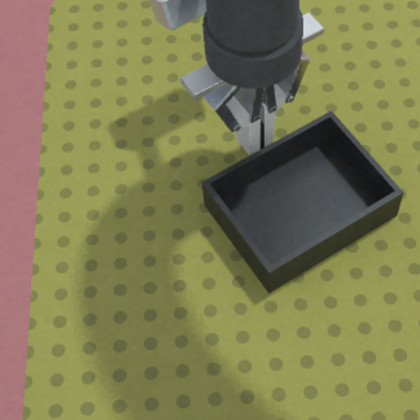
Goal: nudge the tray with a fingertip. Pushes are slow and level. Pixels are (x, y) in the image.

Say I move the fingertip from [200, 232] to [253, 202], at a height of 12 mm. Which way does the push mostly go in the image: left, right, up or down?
right

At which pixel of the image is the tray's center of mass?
[300, 202]

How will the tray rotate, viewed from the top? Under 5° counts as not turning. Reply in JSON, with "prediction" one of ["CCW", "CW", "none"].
{"prediction": "CW"}
